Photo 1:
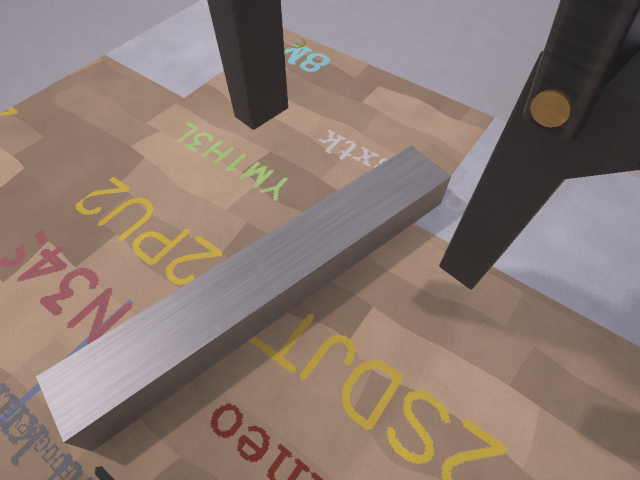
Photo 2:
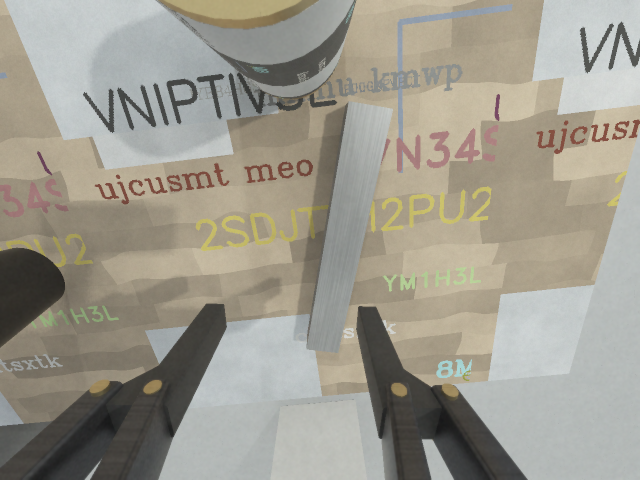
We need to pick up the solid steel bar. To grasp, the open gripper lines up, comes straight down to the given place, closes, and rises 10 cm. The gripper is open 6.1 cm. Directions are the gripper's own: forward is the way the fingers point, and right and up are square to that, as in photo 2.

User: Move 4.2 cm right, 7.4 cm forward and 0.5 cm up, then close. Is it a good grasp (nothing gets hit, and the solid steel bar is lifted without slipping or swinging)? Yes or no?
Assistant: Yes

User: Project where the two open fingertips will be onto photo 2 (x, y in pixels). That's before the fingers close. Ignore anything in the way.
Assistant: (317, 247) and (401, 249)
